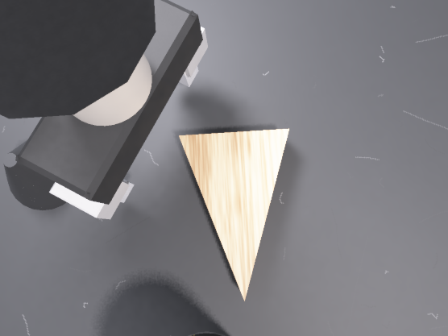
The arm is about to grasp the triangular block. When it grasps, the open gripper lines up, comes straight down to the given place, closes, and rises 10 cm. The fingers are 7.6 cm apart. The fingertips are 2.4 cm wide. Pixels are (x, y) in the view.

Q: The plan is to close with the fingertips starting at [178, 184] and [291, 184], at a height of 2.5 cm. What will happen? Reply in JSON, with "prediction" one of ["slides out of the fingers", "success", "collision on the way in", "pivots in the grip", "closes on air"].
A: {"prediction": "success"}
